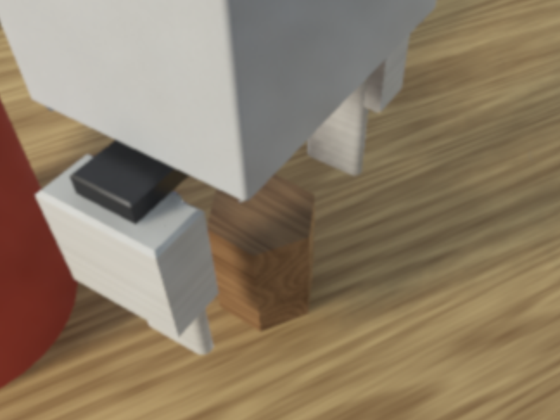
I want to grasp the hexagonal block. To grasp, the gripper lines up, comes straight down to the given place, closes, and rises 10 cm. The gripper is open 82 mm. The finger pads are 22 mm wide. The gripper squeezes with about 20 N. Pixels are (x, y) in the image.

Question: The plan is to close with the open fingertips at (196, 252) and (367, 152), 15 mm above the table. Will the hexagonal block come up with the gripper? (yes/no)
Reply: no
